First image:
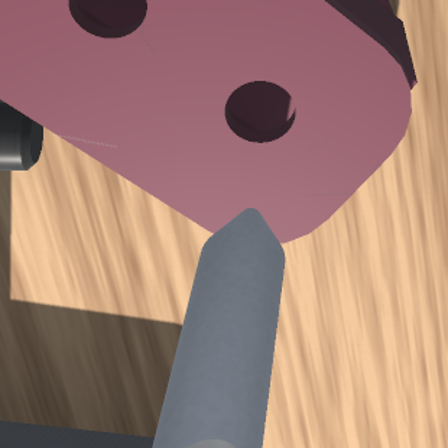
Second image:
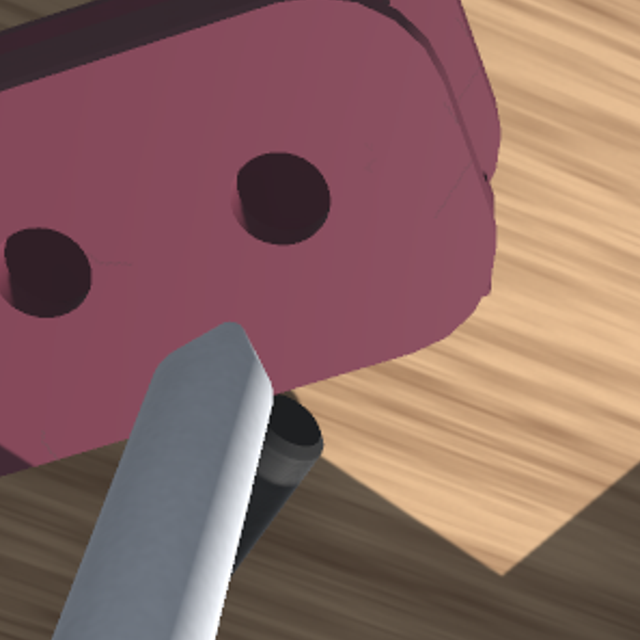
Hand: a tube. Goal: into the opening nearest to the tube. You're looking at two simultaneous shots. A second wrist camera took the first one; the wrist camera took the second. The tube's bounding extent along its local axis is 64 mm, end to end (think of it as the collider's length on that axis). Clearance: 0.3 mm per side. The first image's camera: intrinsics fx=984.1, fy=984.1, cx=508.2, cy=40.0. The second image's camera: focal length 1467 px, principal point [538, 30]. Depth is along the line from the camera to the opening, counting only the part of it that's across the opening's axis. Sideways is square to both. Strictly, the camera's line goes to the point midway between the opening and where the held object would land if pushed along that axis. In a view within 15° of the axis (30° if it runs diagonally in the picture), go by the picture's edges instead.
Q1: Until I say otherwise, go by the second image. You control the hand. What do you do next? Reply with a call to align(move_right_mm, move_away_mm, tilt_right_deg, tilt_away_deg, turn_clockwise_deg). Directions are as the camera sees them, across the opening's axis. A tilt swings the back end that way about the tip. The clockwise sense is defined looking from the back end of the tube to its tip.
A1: align(-0.3, 0.0, -2, -4, 0)
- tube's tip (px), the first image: [251, 216]
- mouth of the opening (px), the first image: [260, 112]
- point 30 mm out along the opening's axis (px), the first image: [249, 229]
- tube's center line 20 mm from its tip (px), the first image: [229, 333]
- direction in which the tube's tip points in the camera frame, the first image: [-0.13, -0.42, 0.90]
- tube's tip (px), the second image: [230, 333]
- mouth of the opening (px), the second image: [280, 199]
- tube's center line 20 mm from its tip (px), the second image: [179, 497]
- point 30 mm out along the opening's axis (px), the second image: [219, 352]
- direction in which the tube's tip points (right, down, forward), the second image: [-0.02, -0.36, 0.93]
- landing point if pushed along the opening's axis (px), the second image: [282, 200]
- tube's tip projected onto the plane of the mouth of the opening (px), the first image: [260, 113]
